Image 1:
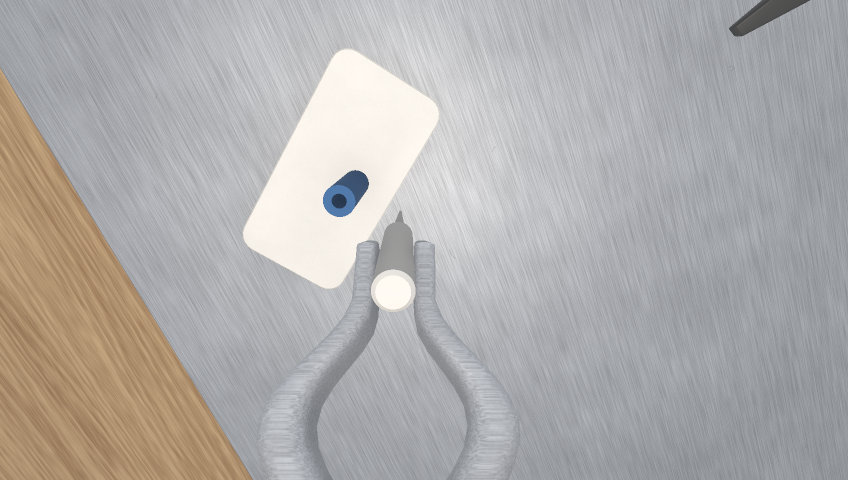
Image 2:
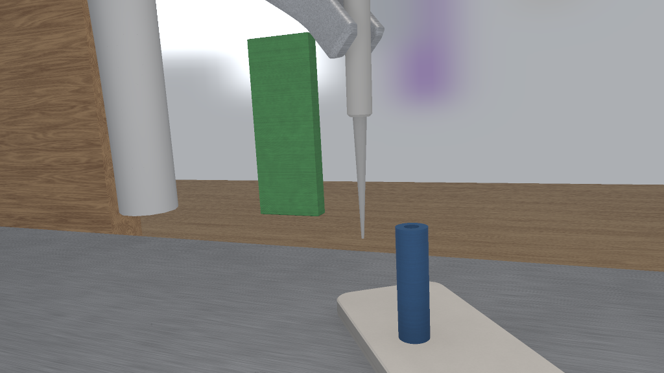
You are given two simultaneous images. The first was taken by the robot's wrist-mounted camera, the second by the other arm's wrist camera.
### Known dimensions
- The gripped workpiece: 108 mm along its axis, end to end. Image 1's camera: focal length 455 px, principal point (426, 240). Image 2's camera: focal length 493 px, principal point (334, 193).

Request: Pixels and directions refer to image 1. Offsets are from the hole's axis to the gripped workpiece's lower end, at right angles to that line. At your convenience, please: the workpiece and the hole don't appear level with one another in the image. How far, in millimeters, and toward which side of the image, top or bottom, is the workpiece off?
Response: Toward the bottom, 4.9 mm
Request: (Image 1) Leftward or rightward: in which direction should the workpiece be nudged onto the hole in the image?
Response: Leftward
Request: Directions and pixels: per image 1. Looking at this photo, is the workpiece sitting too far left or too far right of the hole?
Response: It's sitting too far right.
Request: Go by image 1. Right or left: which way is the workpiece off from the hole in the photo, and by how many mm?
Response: Right, 27.3 mm
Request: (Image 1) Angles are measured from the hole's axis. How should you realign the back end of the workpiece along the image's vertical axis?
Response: Tilt it down
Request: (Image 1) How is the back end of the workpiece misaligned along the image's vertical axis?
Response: Tilted up
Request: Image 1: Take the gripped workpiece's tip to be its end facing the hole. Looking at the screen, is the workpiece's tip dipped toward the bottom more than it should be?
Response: Yes
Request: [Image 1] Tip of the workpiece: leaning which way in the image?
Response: Left
